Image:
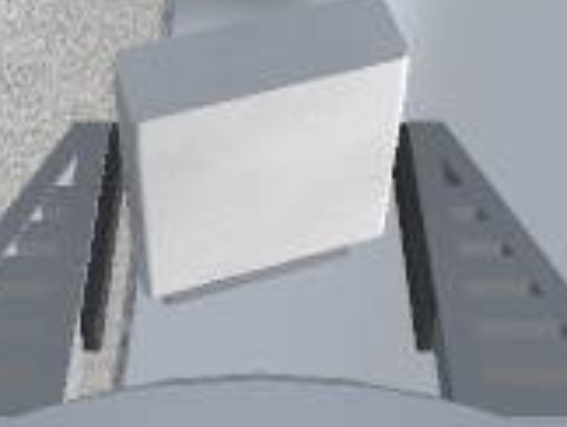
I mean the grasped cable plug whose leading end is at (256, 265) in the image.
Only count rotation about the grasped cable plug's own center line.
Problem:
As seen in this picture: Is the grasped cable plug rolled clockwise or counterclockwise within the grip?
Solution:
counterclockwise
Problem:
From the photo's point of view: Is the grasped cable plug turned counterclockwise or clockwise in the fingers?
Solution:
counterclockwise
